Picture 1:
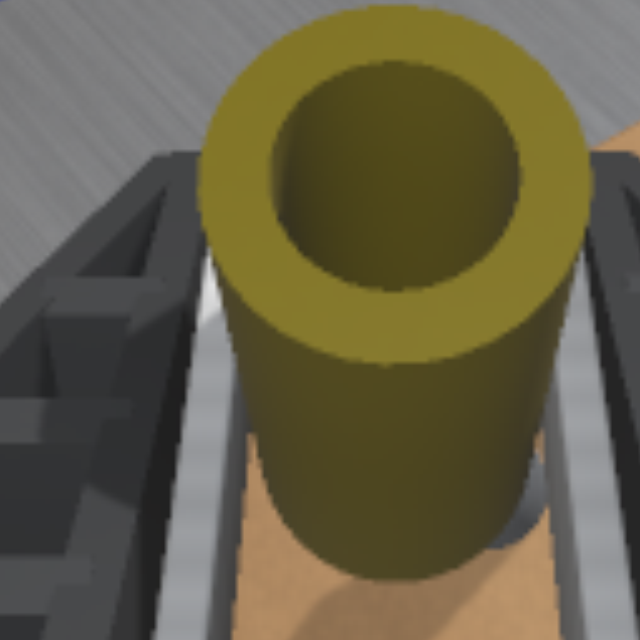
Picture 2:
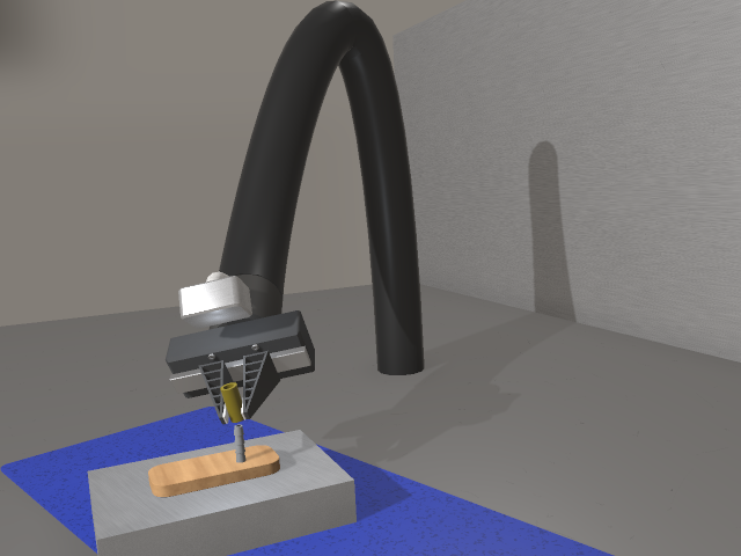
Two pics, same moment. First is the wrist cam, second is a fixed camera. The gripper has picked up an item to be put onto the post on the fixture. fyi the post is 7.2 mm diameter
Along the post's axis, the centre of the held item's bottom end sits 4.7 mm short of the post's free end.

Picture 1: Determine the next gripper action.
Tilt the item's back end 10.0 deg to the left and 9.1 deg toward the bottom of the picture, pivoting on its leading end. Move the item 2 mm toward the top of the picture. Then slide it straight on.

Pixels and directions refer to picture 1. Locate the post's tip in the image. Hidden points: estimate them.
x=421, y=418

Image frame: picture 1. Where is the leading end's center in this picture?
x=395, y=439

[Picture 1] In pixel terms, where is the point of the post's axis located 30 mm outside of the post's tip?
x=258, y=258

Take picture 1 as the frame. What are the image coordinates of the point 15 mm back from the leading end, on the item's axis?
x=395, y=308

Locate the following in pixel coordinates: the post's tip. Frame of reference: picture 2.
x=238, y=425

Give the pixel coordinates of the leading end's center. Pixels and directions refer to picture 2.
x=238, y=418

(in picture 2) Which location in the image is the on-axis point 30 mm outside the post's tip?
x=235, y=385

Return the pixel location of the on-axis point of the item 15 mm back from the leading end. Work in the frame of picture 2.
x=232, y=400

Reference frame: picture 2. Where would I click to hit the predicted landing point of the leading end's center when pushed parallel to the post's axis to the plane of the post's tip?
x=239, y=425

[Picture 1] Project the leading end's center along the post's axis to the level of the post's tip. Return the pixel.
x=413, y=454
